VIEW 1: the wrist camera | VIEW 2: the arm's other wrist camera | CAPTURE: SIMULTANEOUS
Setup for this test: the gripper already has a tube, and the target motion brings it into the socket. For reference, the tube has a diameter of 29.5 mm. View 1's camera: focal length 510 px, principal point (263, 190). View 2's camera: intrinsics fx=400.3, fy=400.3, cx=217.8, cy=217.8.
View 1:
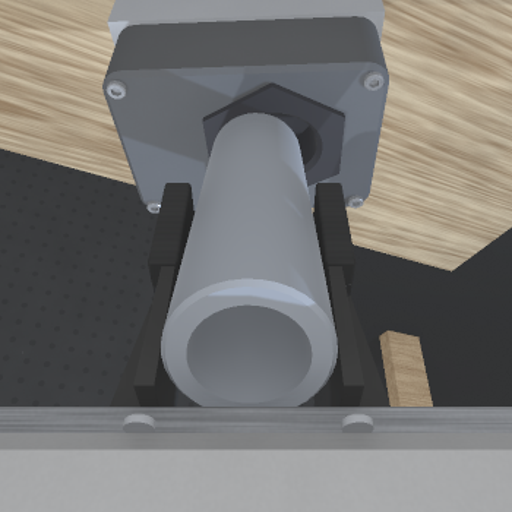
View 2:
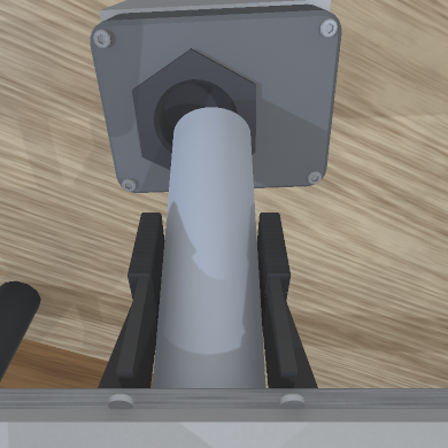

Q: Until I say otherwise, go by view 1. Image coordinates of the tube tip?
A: (256, 155)
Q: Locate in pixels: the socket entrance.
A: (274, 149)
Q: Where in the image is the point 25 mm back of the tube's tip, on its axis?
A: (255, 185)
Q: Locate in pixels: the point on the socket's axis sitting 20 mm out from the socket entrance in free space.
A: (275, 193)
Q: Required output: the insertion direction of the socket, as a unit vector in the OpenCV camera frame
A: [0.00, -0.76, 0.65]
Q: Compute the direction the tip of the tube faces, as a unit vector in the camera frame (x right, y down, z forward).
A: [0.00, -0.41, 0.91]
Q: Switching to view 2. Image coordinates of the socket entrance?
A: (196, 123)
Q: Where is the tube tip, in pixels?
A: (212, 136)
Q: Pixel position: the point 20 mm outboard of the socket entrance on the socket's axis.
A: (193, 142)
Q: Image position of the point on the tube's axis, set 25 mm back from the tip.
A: (211, 189)
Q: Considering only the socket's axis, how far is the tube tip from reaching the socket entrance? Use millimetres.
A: 6.3 mm
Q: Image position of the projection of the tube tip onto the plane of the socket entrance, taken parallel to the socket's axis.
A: (212, 131)
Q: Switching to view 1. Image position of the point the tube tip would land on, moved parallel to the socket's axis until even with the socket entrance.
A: (256, 142)
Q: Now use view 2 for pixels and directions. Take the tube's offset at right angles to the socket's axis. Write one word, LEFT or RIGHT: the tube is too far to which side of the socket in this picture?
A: RIGHT
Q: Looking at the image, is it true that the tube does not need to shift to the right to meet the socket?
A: Yes
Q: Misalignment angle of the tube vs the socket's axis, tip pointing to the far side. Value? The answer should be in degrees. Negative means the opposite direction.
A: -25
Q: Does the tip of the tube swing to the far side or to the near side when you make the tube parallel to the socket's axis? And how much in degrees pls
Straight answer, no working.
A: 25° to the far side
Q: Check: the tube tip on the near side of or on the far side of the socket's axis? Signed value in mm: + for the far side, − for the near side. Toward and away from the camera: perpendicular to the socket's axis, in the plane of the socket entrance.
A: 2.7
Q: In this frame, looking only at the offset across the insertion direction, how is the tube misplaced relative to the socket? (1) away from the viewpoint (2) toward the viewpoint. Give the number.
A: 1
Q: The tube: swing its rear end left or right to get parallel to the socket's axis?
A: Left
